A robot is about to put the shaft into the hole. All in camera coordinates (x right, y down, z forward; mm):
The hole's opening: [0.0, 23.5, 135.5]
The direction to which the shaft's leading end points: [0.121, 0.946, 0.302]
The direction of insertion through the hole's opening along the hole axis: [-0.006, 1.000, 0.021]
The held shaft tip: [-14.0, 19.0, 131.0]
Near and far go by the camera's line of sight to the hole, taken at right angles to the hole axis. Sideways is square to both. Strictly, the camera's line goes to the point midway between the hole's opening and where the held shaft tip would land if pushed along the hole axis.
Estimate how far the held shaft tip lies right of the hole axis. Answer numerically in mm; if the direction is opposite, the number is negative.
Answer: -14.3
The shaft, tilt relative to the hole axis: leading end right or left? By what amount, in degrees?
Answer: right, 8°
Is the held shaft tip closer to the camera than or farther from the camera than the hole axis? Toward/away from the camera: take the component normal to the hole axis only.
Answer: closer
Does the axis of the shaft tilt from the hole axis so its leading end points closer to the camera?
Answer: no
